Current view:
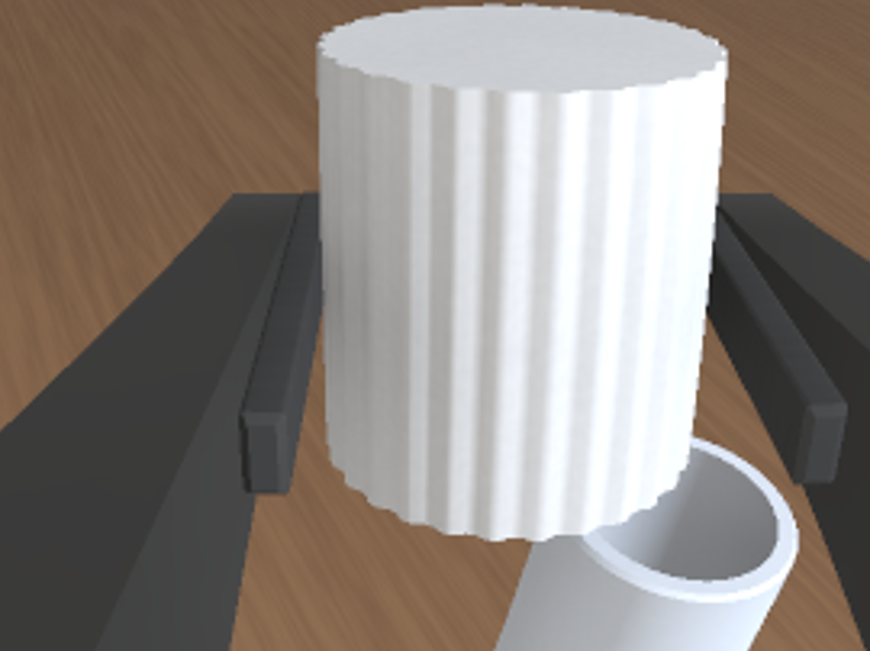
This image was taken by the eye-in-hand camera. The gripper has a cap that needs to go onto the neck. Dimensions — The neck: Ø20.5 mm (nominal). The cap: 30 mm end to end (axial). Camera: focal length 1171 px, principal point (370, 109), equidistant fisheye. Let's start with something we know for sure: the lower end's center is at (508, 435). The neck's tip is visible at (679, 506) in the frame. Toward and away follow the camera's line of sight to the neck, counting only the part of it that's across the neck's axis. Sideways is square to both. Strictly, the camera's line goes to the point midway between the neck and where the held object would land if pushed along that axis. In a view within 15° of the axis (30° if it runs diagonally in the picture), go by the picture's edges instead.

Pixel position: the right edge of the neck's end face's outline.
(794, 541)

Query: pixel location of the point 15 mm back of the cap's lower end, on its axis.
(516, 249)

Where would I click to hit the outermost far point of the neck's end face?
(695, 437)

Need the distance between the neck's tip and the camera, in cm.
9.5 cm

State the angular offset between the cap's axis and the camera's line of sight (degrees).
59

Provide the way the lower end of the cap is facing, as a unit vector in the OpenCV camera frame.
[0.01, 0.96, 0.26]

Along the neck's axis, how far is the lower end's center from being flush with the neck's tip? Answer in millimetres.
5 mm

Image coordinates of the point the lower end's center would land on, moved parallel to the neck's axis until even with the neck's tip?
(493, 485)

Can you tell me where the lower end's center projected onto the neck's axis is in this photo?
(699, 457)

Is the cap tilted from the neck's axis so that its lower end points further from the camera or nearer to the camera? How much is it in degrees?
4 deg nearer

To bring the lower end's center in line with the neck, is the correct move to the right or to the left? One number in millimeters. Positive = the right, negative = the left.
14

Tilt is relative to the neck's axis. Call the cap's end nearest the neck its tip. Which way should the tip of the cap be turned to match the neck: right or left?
Left

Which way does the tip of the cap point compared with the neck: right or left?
Right
